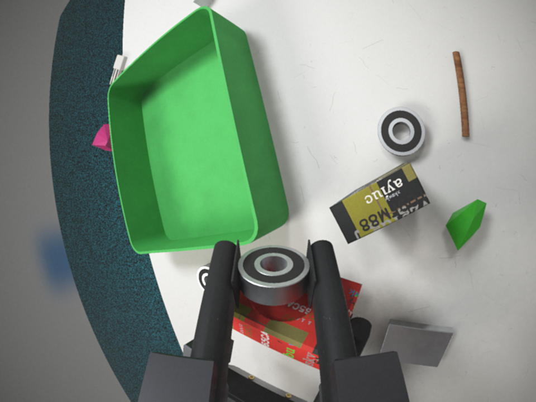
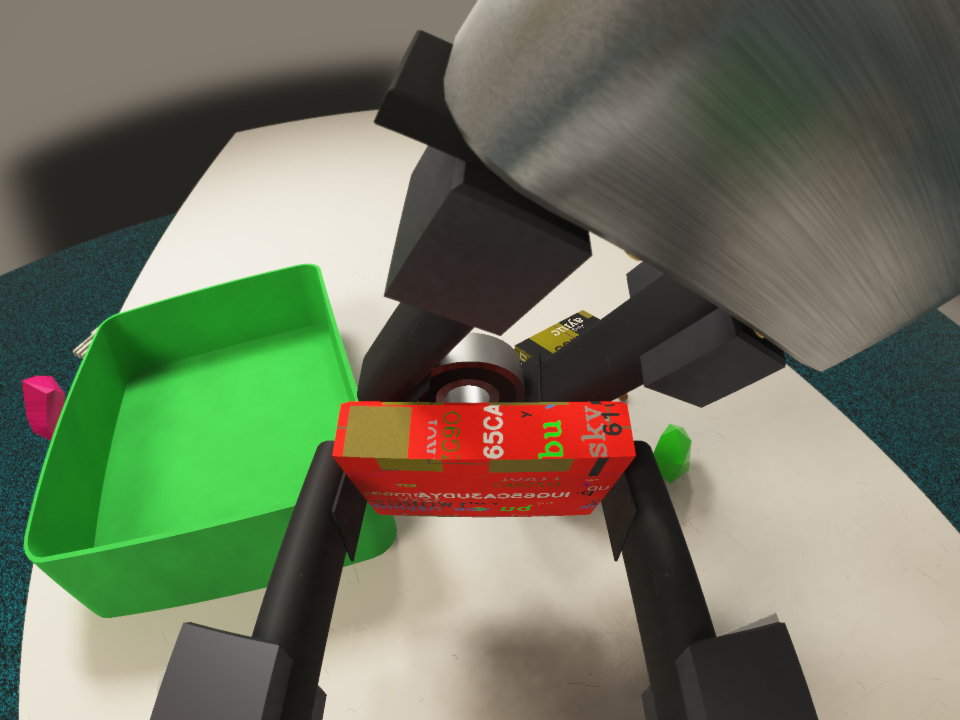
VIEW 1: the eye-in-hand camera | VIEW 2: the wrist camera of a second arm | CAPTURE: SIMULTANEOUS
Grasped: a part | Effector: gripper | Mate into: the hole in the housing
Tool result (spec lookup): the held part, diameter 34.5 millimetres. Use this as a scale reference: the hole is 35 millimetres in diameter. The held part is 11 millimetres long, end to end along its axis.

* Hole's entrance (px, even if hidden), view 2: (480, 440)
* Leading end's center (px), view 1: (273, 281)
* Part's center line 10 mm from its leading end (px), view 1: (273, 265)
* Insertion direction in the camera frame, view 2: [0.00, 0.83, -0.56]

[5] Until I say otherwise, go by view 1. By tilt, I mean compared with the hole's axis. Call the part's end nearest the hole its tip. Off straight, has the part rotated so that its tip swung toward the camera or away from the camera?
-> Toward the camera

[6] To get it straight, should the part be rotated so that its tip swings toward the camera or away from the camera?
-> Away from the camera

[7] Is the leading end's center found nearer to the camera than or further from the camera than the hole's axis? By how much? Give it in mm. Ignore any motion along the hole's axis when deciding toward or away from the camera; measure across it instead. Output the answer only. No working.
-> 2.0 mm nearer

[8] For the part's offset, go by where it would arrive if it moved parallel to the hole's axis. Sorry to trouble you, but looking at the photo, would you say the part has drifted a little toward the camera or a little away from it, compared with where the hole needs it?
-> toward
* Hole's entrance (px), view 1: (283, 293)
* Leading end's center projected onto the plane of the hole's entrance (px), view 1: (273, 296)
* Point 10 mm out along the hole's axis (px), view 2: (480, 410)
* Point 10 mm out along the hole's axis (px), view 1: (284, 280)
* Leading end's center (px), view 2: (467, 399)
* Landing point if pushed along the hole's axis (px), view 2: (466, 434)
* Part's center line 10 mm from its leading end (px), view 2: (466, 373)
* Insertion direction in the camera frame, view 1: [0.01, 0.87, 0.49]
